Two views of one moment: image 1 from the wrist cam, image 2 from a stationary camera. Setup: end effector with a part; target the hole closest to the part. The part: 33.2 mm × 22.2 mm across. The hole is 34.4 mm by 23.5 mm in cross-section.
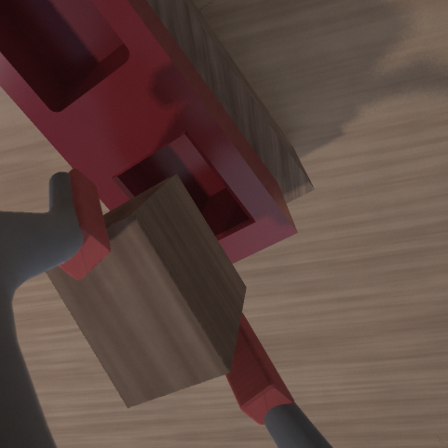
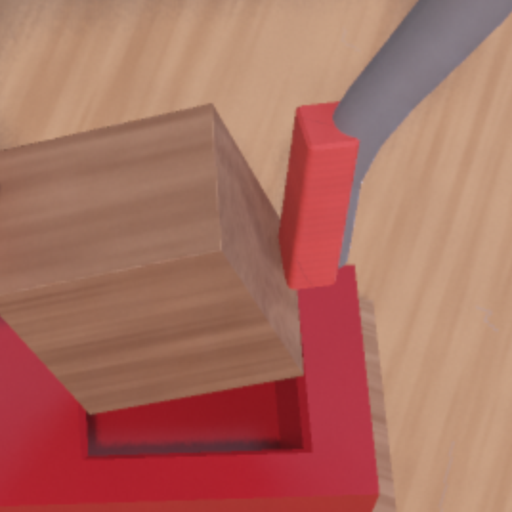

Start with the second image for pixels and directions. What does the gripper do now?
Swing the part's rear end 22° right and 5° away from the camera, pivoting on its leading end. Move the part 1.5 mm right and 3.3 mm away from the camera. Then guide it straight in.

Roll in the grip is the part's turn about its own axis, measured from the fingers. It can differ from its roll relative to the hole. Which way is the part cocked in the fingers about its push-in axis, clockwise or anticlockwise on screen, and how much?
clockwise, 9°

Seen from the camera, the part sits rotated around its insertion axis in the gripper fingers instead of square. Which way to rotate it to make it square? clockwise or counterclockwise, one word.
counterclockwise

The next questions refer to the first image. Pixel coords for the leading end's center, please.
(173, 248)

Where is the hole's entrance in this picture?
(183, 199)

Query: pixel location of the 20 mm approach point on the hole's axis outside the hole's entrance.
(186, 238)

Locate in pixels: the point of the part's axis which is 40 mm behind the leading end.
(131, 312)

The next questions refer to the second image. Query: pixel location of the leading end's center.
(191, 328)

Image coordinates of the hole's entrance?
(191, 382)

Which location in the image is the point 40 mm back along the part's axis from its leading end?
(101, 205)

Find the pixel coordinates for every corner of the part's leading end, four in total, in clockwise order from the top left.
(85, 283), (293, 241), (304, 375), (90, 414)

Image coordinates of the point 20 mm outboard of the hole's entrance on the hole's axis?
(202, 325)

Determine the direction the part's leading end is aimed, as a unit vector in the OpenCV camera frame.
[0.33, 0.33, 0.88]

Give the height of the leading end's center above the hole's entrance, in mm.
24.8 mm

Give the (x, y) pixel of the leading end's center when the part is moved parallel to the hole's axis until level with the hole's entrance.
(179, 399)

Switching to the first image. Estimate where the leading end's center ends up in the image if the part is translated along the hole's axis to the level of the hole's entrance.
(170, 199)
